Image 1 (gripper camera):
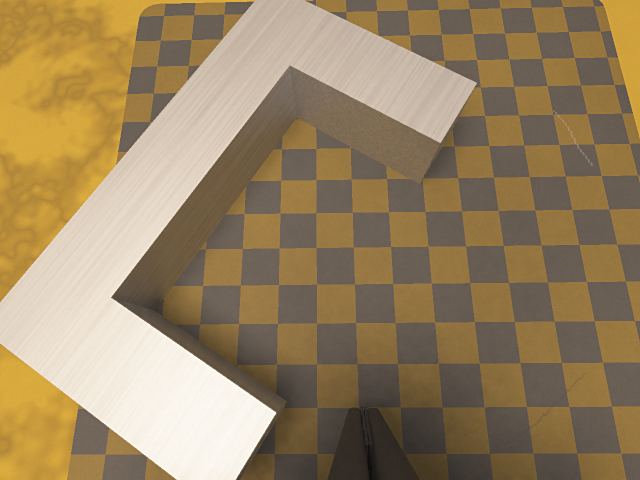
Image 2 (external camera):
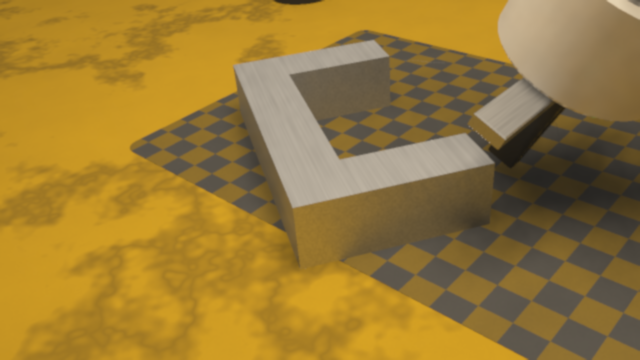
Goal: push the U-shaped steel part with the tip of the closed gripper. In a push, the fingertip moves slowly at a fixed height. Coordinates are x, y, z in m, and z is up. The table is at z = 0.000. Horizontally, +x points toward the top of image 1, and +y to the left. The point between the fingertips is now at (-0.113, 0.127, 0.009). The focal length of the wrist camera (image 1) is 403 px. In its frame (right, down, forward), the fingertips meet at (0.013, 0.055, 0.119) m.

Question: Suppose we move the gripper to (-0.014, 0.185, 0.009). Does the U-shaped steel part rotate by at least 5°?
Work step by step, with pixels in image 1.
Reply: The push goes from (363, 426) to (196, 132).
In image 1, it goes mostly up.
The center of mass is at (232, 198). Projected to the push's height, it's at (236, 205).
The push's line passes through the center of mass.
Pushing up, through the center of mass, slides it with almost no turn.
Answer: No.

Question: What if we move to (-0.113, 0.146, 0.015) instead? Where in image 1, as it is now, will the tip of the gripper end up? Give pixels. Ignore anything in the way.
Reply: (296, 430)

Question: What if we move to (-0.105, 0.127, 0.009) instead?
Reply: (362, 396)

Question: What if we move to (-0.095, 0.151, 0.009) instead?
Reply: (283, 362)

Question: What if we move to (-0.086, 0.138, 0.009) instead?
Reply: (323, 332)
